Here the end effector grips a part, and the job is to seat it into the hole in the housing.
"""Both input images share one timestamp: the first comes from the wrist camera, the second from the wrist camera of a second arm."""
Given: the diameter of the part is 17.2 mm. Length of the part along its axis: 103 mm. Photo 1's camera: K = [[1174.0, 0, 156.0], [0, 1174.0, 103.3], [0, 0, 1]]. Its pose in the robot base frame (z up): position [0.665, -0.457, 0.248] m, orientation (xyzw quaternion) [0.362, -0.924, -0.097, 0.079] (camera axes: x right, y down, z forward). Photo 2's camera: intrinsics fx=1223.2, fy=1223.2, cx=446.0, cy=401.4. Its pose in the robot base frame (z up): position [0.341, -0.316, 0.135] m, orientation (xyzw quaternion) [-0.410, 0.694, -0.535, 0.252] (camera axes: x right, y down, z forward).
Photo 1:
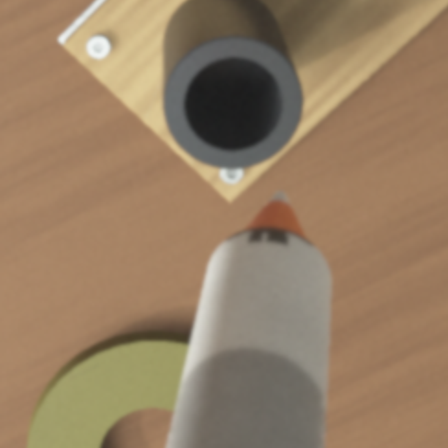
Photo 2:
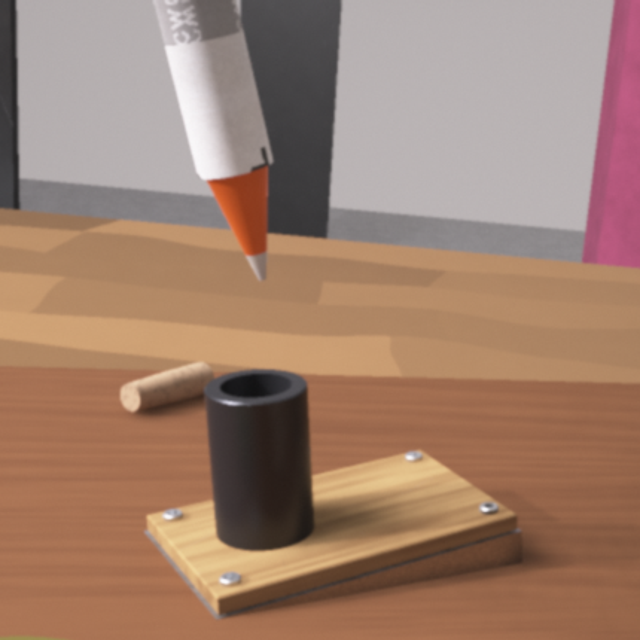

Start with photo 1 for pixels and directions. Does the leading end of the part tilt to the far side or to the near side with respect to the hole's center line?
Near side

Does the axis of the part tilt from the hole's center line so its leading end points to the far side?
No

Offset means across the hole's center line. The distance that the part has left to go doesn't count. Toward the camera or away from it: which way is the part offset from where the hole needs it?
Away

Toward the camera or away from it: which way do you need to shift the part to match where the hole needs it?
Toward

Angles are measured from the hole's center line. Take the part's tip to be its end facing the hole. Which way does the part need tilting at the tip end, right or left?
Left

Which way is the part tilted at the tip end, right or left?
Right

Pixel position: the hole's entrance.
[233, 104]

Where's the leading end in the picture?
[280, 195]

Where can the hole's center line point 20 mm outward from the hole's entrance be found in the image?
[240, 142]

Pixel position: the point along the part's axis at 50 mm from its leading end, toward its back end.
[255, 381]

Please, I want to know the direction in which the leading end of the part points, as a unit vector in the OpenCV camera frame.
[0.16, -0.37, 0.91]

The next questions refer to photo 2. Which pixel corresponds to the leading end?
[262, 279]

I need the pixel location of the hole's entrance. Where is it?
[256, 385]

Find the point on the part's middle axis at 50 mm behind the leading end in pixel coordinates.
[210, 65]

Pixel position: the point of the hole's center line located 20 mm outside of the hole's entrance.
[251, 308]

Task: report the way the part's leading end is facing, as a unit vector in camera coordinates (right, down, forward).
[0.17, 0.91, 0.38]

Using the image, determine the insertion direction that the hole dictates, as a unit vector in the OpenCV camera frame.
[0.01, 0.93, 0.36]

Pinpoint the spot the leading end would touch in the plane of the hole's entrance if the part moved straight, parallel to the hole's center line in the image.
[269, 394]

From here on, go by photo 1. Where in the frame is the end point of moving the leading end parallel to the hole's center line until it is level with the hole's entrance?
[265, 134]
